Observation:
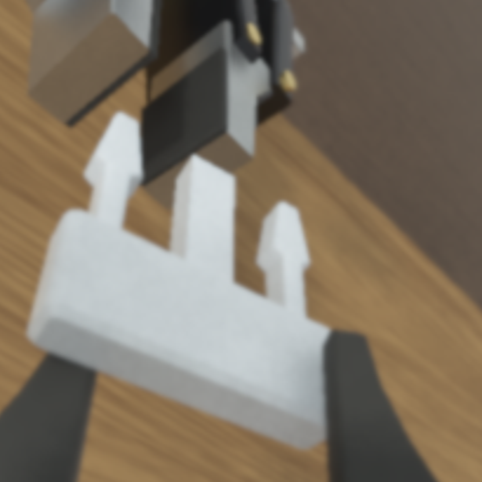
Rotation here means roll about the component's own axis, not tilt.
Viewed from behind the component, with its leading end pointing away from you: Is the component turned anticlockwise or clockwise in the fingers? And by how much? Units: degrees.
Clockwise, 25°

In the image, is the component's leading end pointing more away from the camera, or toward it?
Away

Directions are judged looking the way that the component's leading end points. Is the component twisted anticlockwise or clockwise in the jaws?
Clockwise
